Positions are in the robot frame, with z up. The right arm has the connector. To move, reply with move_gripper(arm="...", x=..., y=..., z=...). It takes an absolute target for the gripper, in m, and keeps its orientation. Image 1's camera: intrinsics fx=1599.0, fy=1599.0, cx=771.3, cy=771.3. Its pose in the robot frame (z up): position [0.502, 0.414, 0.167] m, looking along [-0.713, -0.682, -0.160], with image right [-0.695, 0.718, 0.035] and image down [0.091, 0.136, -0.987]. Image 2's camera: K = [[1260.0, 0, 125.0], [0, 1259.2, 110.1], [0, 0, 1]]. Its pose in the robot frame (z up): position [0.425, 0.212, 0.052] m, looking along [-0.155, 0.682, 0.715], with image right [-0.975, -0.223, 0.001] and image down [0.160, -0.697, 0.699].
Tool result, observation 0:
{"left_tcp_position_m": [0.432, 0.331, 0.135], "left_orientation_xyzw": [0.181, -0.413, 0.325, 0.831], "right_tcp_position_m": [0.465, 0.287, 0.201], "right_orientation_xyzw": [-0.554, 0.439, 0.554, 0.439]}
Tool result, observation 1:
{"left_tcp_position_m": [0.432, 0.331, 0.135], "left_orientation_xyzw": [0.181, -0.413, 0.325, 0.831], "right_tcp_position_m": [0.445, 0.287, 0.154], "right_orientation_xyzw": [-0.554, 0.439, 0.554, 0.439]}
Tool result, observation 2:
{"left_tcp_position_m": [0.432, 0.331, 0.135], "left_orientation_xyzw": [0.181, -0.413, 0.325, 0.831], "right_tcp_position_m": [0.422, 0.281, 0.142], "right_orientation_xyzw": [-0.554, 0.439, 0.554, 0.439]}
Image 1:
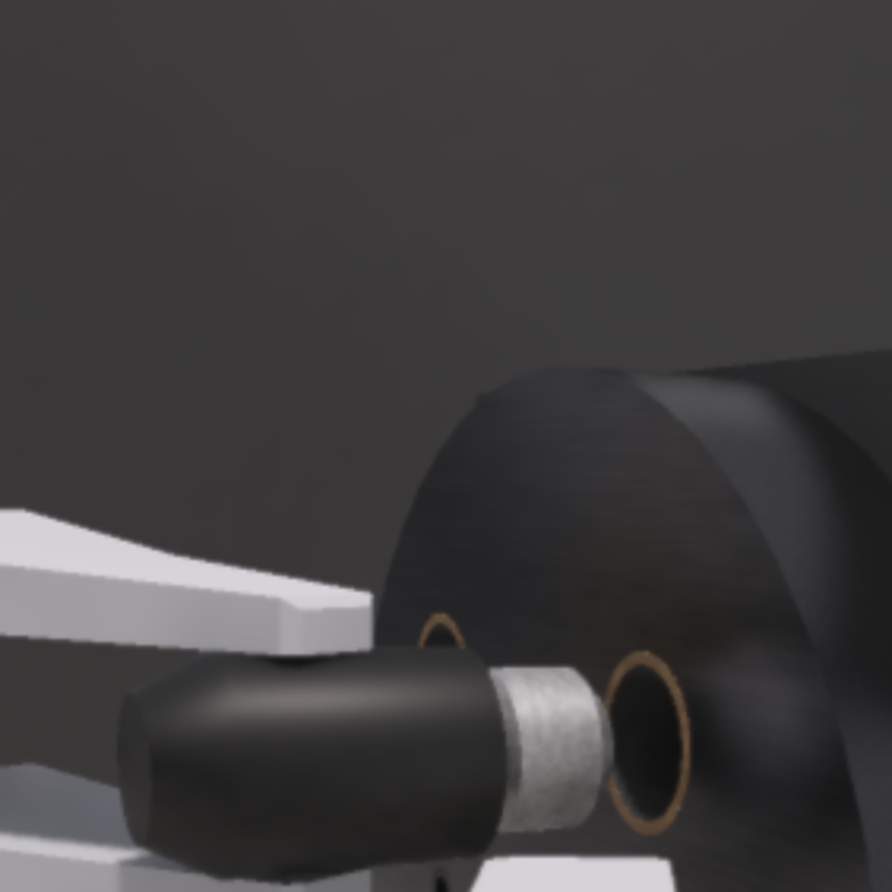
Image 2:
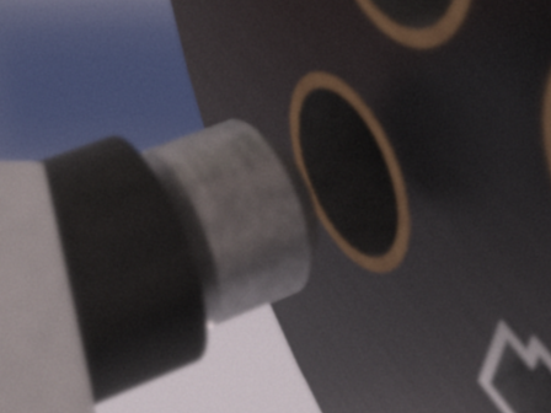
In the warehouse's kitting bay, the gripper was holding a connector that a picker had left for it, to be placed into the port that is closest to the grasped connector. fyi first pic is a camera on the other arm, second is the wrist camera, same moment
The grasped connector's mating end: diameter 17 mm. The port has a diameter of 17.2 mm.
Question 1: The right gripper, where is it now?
[0.422, 0.281, 0.142]

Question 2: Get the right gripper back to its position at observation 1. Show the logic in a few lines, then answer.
Now at [0.422, 0.281, 0.142]
Move by [0.023, 0.006, 0.012]
x: 0.422 + 0.023 = 0.445
y: 0.281 + 0.006 = 0.287
z: 0.142 + 0.012 = 0.154
So: move_gripper(arm="right", x=0.445, y=0.287, z=0.154)
